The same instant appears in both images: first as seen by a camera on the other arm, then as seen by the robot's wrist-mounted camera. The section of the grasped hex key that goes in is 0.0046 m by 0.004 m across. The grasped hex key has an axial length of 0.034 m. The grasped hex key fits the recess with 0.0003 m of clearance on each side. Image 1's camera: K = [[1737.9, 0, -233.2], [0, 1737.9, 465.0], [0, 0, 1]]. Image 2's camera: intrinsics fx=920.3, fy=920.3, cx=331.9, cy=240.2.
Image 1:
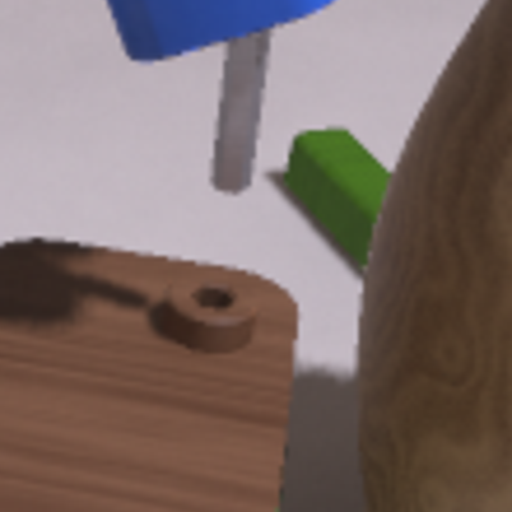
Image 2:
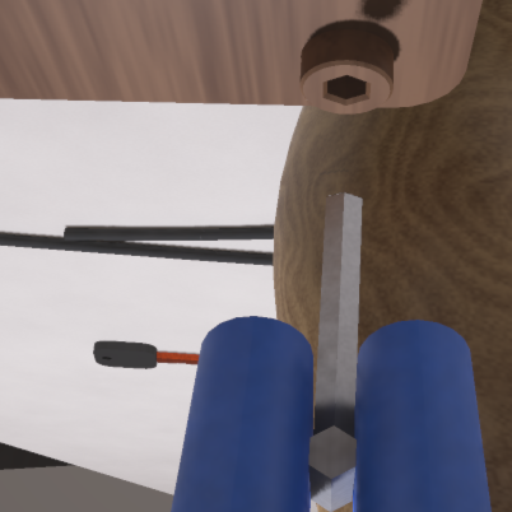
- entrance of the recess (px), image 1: (213, 295)
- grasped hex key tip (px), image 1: (230, 186)
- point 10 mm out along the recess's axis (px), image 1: (227, 224)
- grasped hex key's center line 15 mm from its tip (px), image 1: (245, 68)
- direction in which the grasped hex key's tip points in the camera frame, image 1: [0.06, 0.77, 0.63]
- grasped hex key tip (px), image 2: (344, 201)
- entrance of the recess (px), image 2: (346, 90)
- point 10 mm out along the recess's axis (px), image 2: (344, 163)
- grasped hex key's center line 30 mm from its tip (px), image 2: (332, 467)
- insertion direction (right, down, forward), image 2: [0.02, -0.91, 0.41]
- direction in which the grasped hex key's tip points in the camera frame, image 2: [0.04, -0.88, 0.47]
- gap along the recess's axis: 15.1 mm
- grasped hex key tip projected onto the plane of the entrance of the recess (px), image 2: (346, 88)
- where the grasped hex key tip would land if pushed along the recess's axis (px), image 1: (208, 294)

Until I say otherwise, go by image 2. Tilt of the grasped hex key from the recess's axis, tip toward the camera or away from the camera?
away

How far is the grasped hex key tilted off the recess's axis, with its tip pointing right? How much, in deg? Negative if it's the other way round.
+1

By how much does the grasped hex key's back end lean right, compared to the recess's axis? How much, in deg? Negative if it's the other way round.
-1
